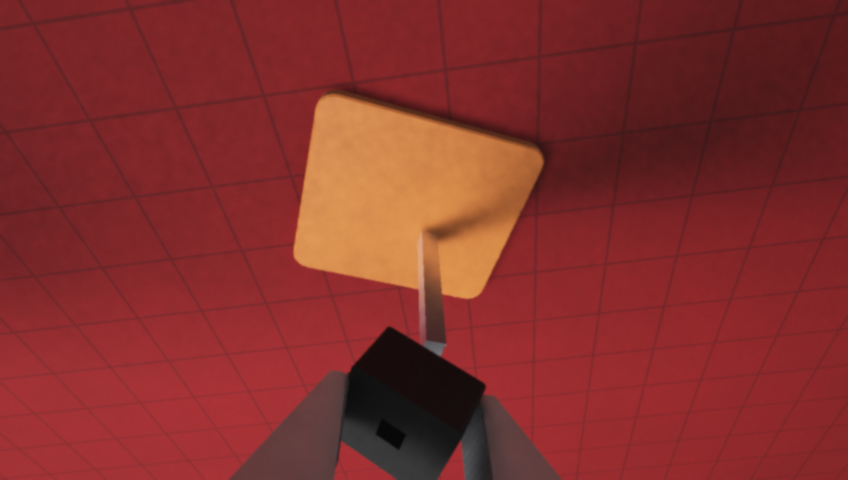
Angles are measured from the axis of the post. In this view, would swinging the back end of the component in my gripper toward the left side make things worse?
Yes
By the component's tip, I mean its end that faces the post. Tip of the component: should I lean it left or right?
Left.
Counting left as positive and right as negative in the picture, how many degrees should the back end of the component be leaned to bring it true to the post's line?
-27°
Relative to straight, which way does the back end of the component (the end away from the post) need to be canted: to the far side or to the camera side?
Far side
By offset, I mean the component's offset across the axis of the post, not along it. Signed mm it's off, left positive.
4.7 mm
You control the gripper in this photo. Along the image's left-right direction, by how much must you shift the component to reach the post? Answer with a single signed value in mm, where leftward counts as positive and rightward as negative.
-4.7 mm
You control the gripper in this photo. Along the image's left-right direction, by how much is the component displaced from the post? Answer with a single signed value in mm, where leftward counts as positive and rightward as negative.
+4.7 mm
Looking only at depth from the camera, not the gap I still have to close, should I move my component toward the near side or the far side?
Toward the far side.
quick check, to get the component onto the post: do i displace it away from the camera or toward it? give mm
away from the camera, 7.3 mm
